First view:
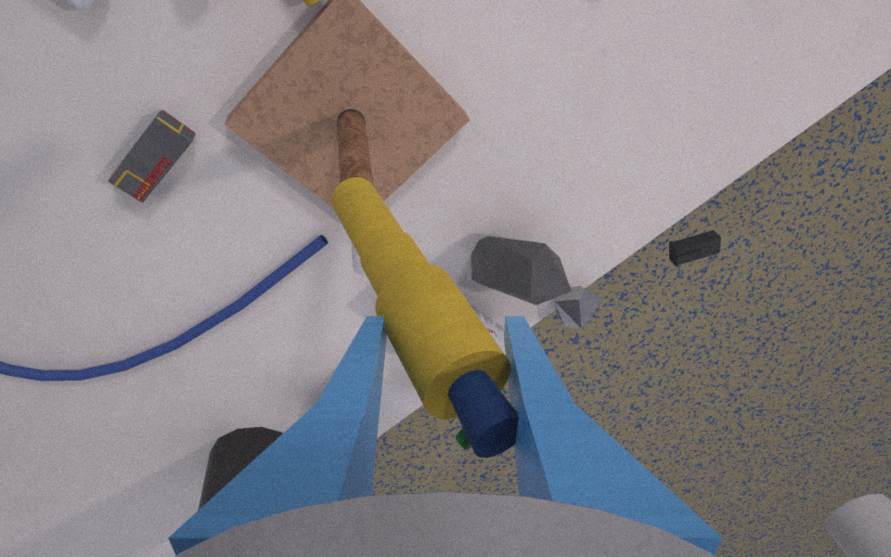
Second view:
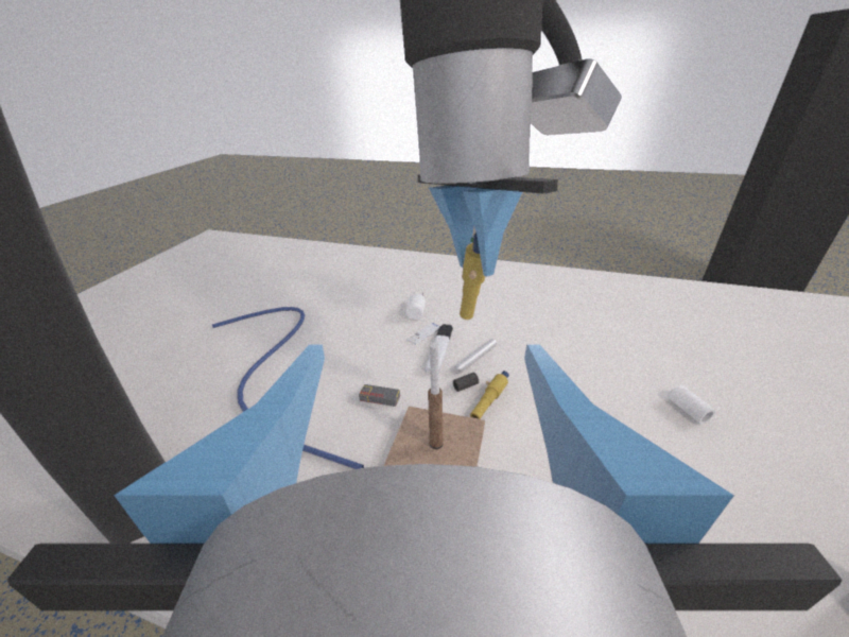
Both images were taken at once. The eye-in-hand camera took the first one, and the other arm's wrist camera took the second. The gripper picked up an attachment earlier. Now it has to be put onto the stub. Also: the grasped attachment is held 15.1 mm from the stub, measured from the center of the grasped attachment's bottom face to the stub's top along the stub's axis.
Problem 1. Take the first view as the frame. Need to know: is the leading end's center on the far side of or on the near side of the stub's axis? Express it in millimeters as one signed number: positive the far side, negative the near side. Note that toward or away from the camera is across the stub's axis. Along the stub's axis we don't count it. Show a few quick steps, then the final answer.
The first view: leading end at (353, 197), stub at (364, 265)
The second view: leading end at (466, 314), stub at (434, 344)
Let g be the gap along the axis, d the offset away from the first view's camera, and s the offset to the right in the first view
s ≈ -1.4 mm
In the first view it looks -17.0 mm out along the axis: 0.57 g + 0.82 d + 0.01 s = -17.0
In the second view it looks 22.5 mm out along the axis: 0.79 g - 0.32 d - 0.52 s = 22.5
Solving: g = 15.0 mm, d = -31.1 mm
=> -31.1
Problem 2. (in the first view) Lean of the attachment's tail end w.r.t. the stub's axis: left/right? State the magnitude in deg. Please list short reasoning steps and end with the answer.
Leading end at (353, 197)
50 mm back along its center line: (435, 331)
If it were straight, that would be at (363, 330)
The difference has a component of 72.6 px right
At about 5.52 px/mm, that's 72.6 / 5.52 = 13.2 mm
Its tail end leans asin(13.2 / 50) = 15° that way, so its leading end points left
=> 15 deg right
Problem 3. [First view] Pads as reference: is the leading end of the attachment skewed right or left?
left
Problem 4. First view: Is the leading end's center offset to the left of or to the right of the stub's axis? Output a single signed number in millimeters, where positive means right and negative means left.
-1.4
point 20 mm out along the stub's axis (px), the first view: (368, 307)
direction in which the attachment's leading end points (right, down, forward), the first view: [-0.42, -0.60, 0.69]
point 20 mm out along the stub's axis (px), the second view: (433, 323)
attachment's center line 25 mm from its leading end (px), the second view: (470, 292)
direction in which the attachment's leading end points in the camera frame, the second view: [-0.04, 0.65, 0.76]
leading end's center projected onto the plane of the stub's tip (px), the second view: (465, 330)
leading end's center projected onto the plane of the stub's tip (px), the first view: (351, 170)
